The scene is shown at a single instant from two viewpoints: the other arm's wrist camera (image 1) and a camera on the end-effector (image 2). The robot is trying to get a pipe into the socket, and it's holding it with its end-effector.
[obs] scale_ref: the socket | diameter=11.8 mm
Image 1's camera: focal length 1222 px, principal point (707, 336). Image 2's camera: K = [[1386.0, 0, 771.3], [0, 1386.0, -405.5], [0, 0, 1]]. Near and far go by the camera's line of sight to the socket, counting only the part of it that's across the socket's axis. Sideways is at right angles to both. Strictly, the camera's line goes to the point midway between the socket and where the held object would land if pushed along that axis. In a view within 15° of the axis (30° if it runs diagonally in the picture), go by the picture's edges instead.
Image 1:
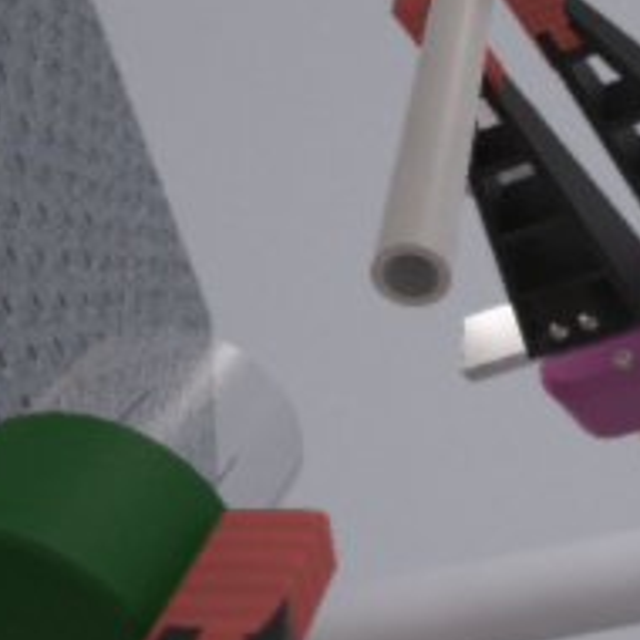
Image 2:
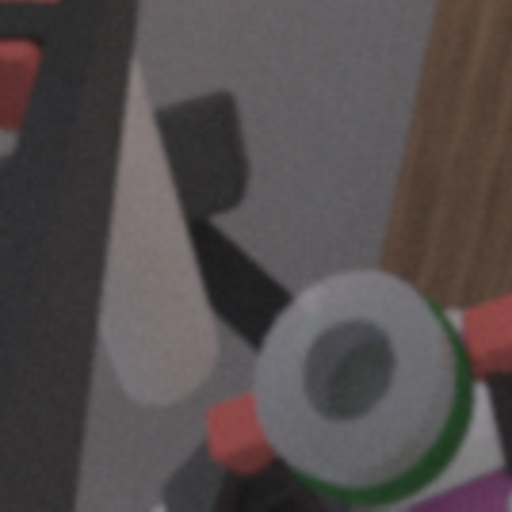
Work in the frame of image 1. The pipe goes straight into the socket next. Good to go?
Not yet. Tilt the pipe's tail end 14° right and 6° away from the camera, pivoting on its leading end. Shift the pipe 10.0 mm left and 10.2 mm away from the camera. Then guide it straight in.
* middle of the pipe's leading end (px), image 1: (411, 276)
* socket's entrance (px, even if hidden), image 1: (187, 430)
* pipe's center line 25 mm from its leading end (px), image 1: (431, 169)
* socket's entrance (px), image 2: (349, 369)
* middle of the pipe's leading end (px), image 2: (169, 356)
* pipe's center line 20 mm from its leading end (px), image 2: (140, 272)
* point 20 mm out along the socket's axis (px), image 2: (322, 346)
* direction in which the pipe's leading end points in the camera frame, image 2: [-0.11, 0.78, 0.61]
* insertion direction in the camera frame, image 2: [-0.08, 0.59, 0.80]
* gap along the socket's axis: 36.2 mm
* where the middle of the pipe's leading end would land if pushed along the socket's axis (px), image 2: (240, 396)
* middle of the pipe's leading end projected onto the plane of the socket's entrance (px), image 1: (315, 421)
